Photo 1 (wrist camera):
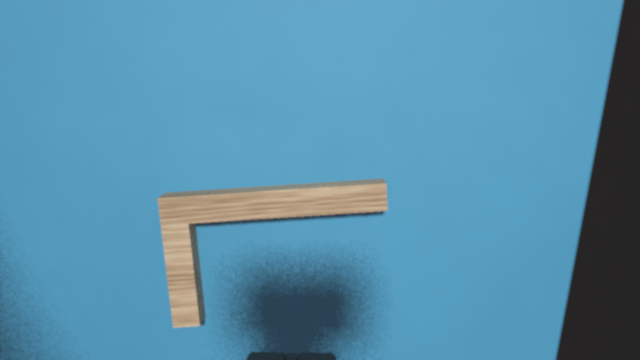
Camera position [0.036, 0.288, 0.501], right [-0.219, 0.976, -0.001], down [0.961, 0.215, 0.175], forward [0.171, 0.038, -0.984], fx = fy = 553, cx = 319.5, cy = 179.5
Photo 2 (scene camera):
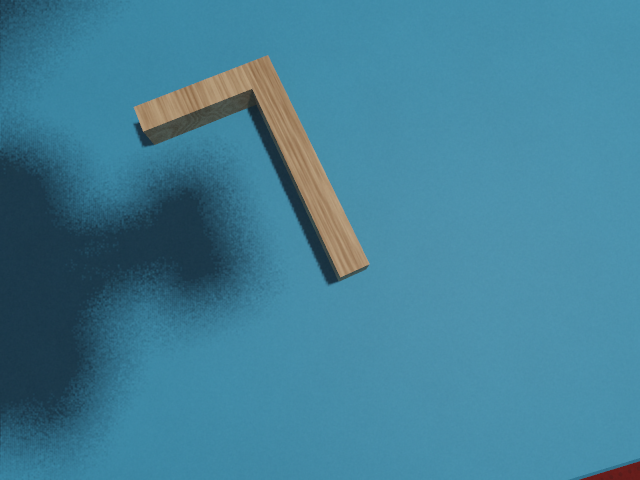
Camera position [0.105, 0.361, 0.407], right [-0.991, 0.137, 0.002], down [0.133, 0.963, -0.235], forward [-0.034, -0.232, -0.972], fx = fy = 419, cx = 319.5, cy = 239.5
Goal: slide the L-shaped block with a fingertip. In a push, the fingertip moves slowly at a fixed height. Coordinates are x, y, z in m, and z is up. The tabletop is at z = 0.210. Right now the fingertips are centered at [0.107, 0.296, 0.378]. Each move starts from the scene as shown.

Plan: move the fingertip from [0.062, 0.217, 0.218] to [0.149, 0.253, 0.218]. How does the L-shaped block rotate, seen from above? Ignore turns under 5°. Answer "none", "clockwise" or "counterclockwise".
counterclockwise

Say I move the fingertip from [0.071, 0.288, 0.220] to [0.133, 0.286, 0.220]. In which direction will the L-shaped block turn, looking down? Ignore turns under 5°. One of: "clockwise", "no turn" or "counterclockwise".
clockwise

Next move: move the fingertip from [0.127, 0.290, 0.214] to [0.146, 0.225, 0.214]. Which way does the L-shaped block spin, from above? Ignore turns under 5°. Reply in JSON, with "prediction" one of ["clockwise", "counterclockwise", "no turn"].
{"prediction": "clockwise"}

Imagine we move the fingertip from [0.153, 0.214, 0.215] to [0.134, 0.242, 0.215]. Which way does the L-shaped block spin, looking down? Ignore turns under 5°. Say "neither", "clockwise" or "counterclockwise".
neither
